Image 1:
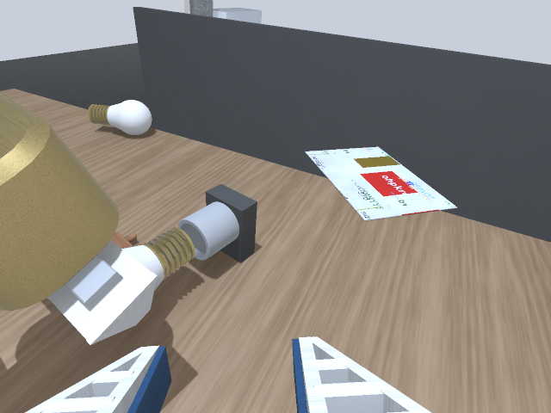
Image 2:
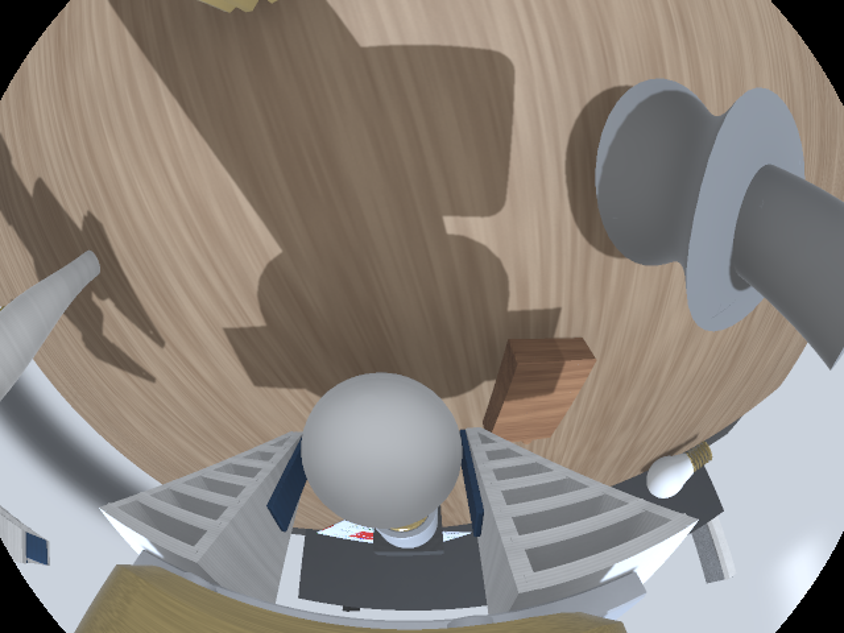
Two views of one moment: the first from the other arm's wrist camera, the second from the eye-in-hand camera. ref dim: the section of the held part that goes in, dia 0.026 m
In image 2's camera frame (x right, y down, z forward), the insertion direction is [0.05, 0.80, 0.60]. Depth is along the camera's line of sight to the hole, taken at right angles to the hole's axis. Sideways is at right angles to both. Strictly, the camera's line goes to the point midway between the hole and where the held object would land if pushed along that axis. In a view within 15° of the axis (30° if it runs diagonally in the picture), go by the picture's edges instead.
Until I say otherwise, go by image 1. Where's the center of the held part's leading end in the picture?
(183, 243)
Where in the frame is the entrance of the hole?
(193, 240)
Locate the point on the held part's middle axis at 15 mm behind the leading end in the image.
(165, 254)
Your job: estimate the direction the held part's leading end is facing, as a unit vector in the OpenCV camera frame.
[0.60, -0.41, 0.69]
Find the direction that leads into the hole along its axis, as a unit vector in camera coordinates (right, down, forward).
[0.60, -0.41, 0.69]
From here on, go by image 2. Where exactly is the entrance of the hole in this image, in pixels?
(401, 506)
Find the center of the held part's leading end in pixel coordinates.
(401, 505)
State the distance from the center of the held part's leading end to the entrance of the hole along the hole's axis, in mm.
7.8 mm
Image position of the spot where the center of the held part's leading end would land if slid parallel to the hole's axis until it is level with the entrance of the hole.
(403, 509)
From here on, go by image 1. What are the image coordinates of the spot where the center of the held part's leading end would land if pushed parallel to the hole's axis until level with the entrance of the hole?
(192, 237)
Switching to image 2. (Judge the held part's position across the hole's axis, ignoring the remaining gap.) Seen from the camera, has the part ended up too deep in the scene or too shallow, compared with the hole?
Too shallow
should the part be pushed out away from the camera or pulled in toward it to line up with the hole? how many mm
pushed out away from the camera, 2.0 mm
